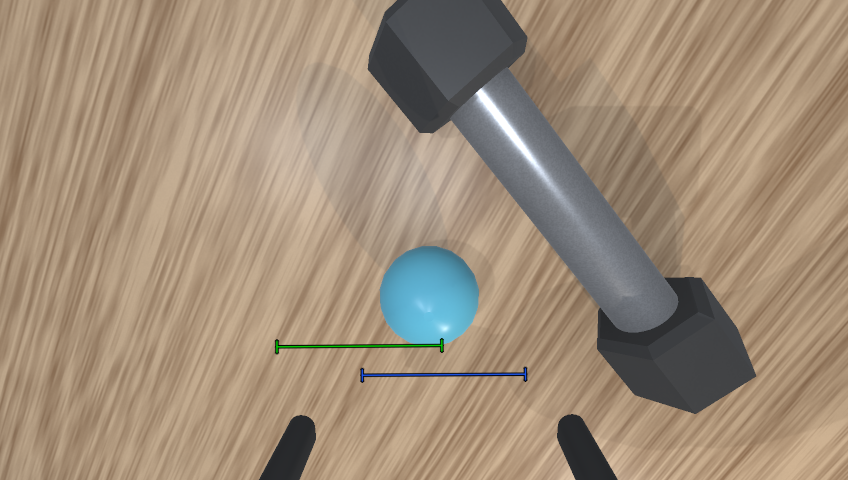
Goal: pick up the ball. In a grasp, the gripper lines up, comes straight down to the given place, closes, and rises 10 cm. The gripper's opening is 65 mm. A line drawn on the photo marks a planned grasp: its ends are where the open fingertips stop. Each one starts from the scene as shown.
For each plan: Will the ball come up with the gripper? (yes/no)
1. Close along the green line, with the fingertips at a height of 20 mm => no
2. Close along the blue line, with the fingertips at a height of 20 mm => no
